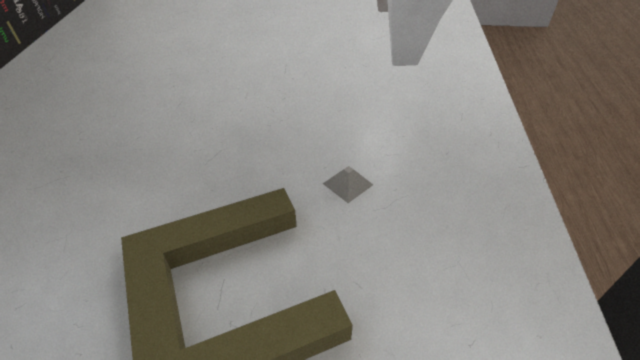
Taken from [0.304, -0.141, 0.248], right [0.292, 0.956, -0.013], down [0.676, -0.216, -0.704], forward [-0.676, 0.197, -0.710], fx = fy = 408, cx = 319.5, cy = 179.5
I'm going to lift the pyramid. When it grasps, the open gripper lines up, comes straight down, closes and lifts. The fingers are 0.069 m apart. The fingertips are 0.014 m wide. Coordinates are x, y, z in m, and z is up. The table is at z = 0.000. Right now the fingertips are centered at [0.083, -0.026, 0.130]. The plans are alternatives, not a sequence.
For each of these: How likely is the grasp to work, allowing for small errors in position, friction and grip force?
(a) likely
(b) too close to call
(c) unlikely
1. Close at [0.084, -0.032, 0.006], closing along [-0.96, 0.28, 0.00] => c
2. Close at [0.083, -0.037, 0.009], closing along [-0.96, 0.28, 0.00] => c
